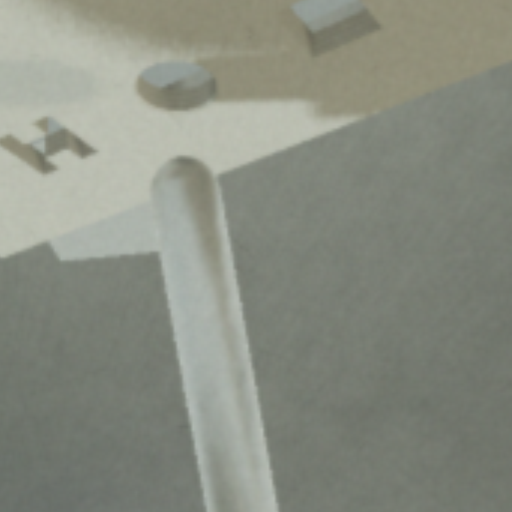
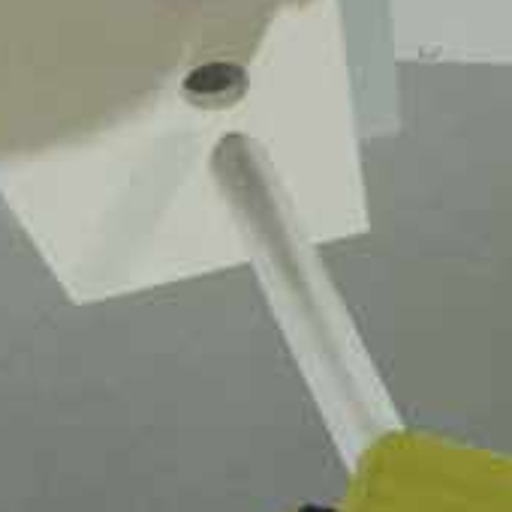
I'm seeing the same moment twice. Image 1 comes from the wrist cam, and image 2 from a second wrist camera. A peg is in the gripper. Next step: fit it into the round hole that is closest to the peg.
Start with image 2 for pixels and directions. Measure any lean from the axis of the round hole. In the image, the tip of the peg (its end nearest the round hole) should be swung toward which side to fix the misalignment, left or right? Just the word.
right
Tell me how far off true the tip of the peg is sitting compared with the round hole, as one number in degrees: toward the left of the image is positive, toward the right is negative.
10°
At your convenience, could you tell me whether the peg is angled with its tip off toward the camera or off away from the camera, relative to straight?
Away
